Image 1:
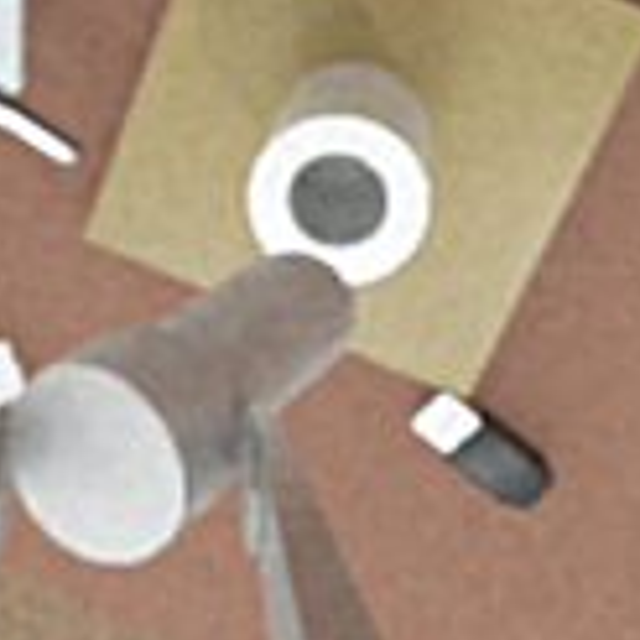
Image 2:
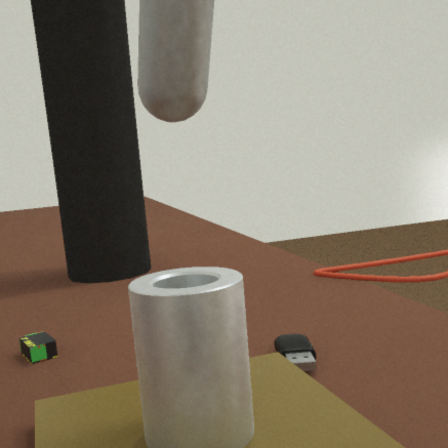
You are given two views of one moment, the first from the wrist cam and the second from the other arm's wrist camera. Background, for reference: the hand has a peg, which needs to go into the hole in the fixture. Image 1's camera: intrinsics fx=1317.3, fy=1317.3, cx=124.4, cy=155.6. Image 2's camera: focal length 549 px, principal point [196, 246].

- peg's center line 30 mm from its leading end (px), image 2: [176, 13]
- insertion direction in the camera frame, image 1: [0.22, -0.28, 0.93]
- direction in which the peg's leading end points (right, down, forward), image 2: [-0.07, 0.90, 0.43]
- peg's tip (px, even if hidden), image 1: [317, 292]
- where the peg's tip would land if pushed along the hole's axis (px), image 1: [336, 202]
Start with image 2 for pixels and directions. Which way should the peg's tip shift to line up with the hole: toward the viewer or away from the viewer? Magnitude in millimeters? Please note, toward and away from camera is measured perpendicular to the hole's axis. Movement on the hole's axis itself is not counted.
0.0 mm
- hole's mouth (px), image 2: [185, 279]
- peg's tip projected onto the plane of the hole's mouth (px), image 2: [185, 279]
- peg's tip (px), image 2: [171, 120]
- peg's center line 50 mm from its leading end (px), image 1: [178, 397]
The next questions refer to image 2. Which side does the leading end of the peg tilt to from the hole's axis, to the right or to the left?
left
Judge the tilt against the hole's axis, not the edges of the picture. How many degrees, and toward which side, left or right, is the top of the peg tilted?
8 degrees, right
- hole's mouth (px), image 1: [337, 202]
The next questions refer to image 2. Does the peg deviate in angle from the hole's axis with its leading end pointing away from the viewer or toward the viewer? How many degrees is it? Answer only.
away, 17°
